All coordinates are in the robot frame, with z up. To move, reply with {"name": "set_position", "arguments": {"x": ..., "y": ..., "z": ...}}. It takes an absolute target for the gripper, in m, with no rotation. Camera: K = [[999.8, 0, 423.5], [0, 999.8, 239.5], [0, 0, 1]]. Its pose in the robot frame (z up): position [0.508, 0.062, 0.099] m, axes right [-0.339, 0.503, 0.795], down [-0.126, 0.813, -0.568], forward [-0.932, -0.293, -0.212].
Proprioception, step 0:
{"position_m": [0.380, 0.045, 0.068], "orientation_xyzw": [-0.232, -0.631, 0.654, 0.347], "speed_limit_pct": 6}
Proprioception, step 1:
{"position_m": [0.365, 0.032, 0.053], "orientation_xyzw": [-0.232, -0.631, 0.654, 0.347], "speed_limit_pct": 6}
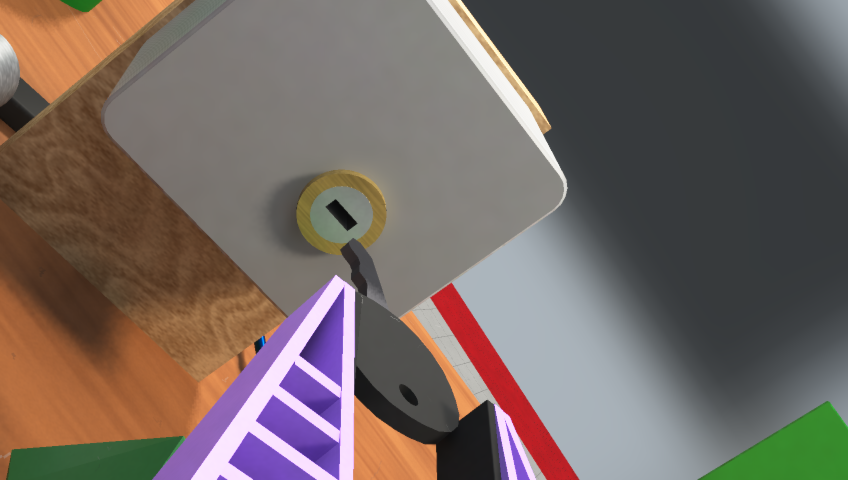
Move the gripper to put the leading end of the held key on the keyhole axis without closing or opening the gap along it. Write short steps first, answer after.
Now at [0.365, 0.032, 0.053]
Move by [0.000, 0.000, -0.002]
x: 0.365 + 0.000 = 0.365
y: 0.032 + 0.000 = 0.032
z: 0.053 - 0.002 = 0.051
=> {"name": "set_position", "arguments": {"x": 0.365, "y": 0.032, "z": 0.051}}
